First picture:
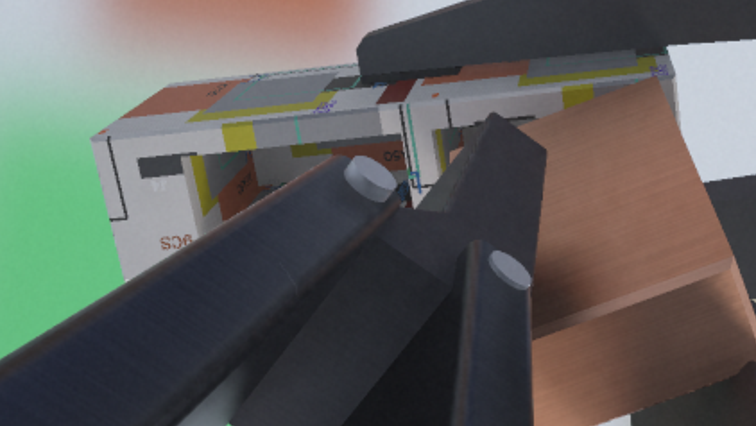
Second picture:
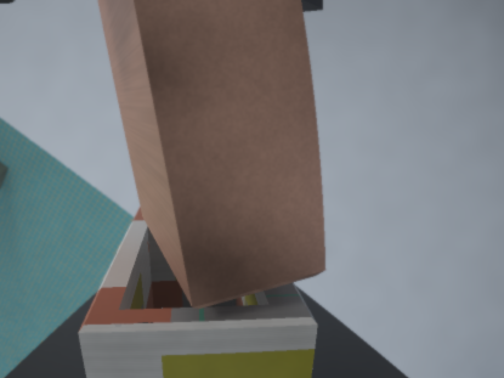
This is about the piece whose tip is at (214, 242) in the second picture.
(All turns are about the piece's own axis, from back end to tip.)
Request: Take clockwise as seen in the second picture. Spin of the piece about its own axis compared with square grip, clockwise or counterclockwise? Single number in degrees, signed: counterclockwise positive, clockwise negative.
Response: -32
